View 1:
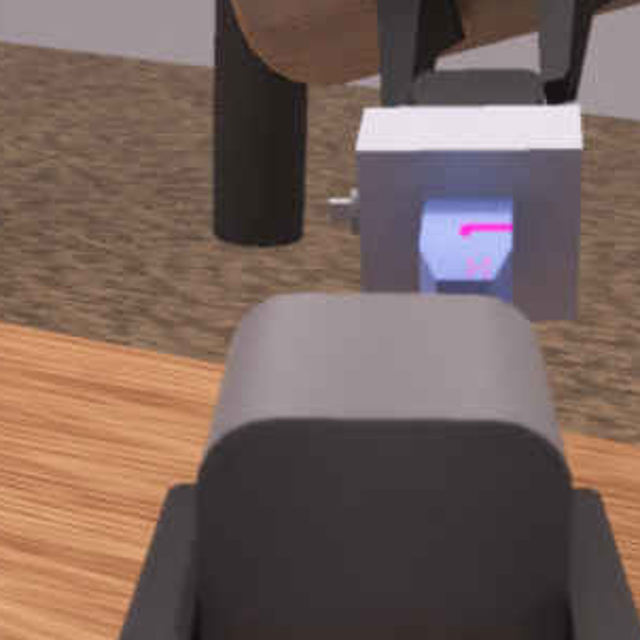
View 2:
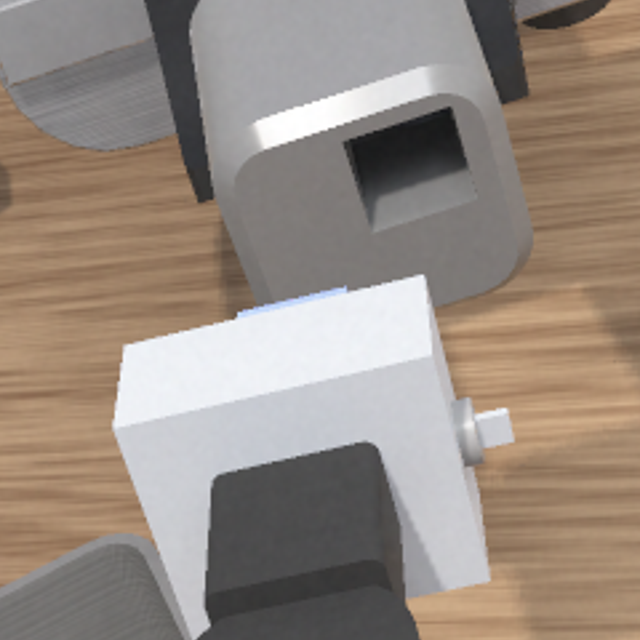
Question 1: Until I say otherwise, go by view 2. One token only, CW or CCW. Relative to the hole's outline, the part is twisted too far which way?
CW
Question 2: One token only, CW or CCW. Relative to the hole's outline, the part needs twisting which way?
CCW
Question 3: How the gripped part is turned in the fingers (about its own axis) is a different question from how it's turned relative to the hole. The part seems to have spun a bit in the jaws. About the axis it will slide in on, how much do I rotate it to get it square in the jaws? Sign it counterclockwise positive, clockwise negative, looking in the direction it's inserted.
-14.6°
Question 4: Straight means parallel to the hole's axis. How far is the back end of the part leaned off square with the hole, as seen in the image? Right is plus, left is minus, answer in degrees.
-4.6°
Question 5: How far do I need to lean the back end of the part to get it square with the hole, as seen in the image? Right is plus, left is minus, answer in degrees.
4.6°
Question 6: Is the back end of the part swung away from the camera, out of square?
No
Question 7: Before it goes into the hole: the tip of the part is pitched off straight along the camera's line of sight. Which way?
Away from the lens
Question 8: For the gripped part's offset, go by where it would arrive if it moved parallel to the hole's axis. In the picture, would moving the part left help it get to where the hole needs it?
No
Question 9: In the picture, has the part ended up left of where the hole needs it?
Yes
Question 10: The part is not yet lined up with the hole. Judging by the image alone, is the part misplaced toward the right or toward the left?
Toward the left
